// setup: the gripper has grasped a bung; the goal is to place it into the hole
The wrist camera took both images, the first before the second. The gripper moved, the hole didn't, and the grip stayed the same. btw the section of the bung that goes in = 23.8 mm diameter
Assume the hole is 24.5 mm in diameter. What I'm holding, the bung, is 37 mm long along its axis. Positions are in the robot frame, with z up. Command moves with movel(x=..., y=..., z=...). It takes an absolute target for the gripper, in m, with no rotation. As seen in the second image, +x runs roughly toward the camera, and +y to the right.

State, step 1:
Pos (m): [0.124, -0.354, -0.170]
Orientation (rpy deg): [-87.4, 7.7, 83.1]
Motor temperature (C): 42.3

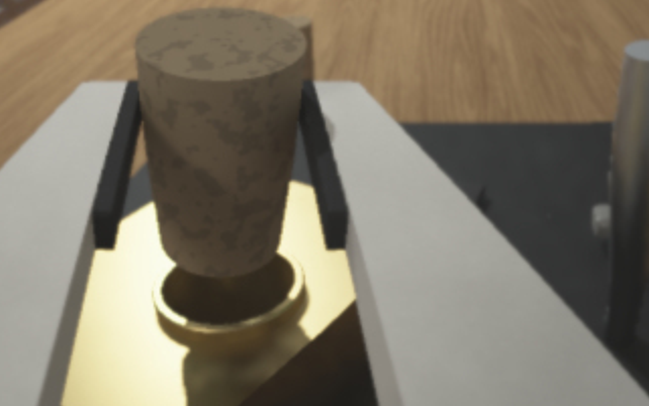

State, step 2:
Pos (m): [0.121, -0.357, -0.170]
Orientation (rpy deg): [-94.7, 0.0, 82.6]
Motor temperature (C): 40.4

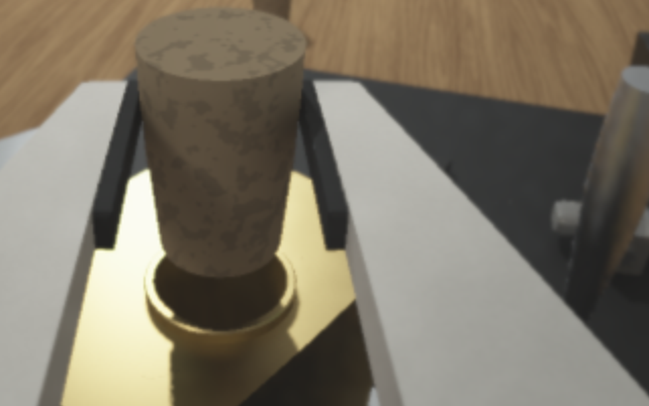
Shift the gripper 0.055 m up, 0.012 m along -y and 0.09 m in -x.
movel(x=0.031, y=-0.369, z=-0.115)
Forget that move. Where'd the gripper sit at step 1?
[0.124, -0.354, -0.170]
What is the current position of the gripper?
[0.121, -0.357, -0.170]
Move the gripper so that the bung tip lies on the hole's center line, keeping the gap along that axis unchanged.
movel(x=0.121, y=-0.357, z=-0.170)
